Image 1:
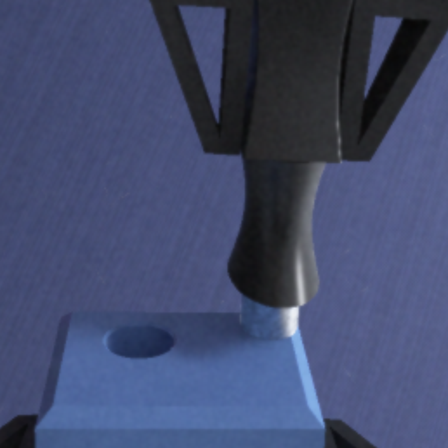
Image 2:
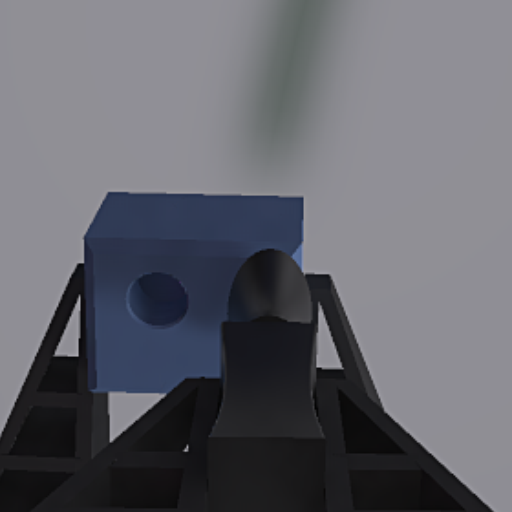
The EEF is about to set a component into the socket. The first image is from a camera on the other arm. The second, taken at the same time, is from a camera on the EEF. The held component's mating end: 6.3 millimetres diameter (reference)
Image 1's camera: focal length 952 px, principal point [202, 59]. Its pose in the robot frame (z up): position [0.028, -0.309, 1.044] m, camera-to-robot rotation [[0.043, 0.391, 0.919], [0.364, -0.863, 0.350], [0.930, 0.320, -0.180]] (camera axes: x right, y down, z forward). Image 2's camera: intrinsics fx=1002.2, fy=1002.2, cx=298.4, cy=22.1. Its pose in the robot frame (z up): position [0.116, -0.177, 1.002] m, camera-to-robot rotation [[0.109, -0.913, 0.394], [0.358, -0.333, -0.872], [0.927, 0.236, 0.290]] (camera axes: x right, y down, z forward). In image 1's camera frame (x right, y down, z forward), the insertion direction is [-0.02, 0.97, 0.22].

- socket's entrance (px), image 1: [140, 339]
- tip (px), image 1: [268, 326]
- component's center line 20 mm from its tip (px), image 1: [282, 150]
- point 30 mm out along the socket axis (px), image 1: [142, 63]
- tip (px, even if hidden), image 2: [270, 288]
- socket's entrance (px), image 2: [157, 300]
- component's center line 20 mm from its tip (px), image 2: [268, 381]
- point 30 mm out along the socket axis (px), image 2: [106, 456]
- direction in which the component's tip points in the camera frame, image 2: [-0.02, -0.22, 0.98]
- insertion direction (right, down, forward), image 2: [0.02, -0.22, 0.98]
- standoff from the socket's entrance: 0.4 mm
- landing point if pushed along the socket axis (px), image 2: [270, 286]
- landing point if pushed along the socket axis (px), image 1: [268, 329]
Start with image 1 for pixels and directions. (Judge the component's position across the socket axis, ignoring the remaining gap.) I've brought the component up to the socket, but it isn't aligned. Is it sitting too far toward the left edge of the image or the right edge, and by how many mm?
The right edge, 13.7 mm
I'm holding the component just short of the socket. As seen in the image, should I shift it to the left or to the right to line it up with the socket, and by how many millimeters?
To the left, 13.7 mm
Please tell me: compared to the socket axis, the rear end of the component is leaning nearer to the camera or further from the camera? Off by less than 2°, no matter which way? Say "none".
none
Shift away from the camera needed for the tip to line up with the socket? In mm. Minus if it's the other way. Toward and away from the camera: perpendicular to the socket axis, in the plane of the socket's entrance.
-2.9
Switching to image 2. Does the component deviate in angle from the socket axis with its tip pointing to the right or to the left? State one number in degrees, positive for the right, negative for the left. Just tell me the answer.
-2
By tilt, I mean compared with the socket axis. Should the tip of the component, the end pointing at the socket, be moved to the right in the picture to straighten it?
Yes
